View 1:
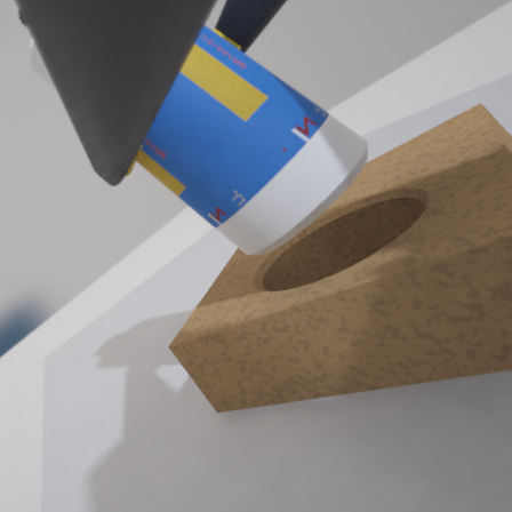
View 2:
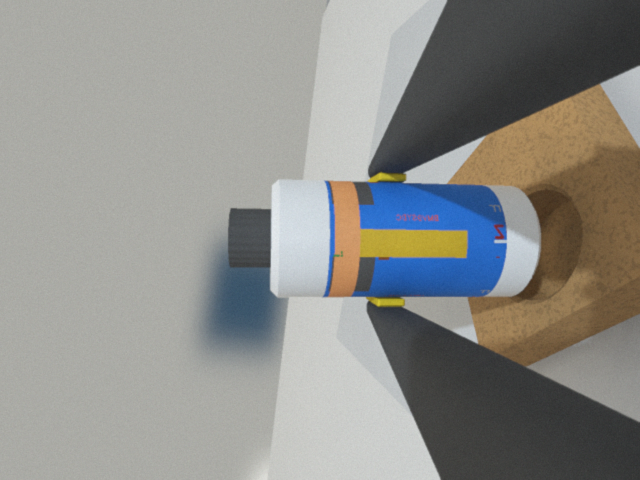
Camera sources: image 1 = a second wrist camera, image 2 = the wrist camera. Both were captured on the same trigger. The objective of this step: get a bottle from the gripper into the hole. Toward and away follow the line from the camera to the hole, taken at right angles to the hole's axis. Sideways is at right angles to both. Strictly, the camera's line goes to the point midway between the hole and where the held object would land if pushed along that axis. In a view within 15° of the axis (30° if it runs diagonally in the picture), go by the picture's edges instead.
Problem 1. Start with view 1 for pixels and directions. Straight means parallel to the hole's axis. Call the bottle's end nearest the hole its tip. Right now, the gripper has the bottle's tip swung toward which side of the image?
Right

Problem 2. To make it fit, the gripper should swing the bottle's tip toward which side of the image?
Left

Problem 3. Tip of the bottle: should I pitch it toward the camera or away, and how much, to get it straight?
Away, 2°

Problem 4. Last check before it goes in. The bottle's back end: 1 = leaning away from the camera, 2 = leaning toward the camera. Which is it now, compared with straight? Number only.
1

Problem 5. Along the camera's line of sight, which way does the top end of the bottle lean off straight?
Away from the camera

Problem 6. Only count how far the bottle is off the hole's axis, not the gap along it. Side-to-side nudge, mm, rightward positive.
-1.0 mm

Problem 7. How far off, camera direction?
2.7 mm too close to the camera.
